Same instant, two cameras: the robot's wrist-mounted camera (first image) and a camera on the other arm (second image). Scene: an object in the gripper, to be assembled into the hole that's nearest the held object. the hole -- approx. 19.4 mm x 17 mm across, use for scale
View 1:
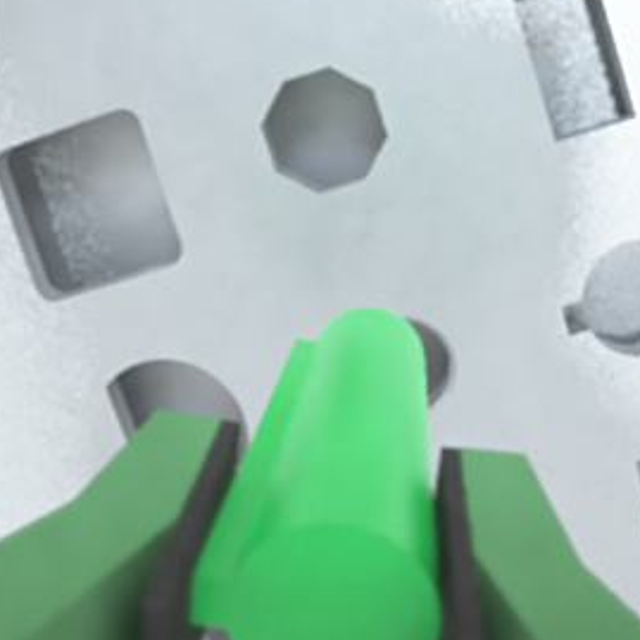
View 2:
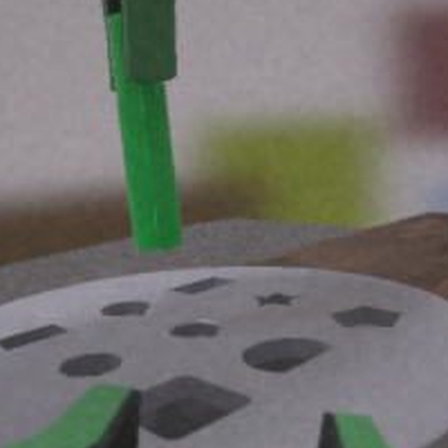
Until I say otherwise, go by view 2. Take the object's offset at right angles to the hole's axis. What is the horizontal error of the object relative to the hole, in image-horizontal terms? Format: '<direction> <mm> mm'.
left 9.2 mm
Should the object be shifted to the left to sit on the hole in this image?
No
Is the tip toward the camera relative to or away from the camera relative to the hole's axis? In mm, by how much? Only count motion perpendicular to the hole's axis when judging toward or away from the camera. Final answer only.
toward, 8.5 mm
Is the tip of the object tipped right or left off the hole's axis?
right
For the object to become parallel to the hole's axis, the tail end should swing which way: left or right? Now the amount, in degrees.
right, 2.6 degrees
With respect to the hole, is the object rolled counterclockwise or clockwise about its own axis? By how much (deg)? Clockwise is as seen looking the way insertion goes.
clockwise, 24.0 degrees
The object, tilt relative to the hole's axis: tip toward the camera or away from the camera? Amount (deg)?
away, 1.3 degrees
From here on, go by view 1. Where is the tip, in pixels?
[367, 361]
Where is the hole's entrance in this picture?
[401, 370]
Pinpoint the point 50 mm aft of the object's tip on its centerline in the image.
[348, 500]
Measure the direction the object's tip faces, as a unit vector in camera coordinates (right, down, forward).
[0.04, -0.14, 0.99]
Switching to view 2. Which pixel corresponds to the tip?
[159, 245]
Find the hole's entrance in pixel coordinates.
[194, 328]
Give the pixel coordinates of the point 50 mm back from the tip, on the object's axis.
[140, 87]
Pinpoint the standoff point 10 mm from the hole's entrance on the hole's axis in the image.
[192, 300]
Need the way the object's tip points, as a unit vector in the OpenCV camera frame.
[0.10, 0.95, 0.28]
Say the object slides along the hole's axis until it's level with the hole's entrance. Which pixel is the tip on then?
[168, 338]
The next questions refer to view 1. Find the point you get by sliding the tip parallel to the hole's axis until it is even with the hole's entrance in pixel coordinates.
[373, 304]
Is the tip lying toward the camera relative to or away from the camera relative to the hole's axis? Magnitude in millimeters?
toward, 11.4 mm
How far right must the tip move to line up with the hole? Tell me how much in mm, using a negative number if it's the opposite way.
5.1
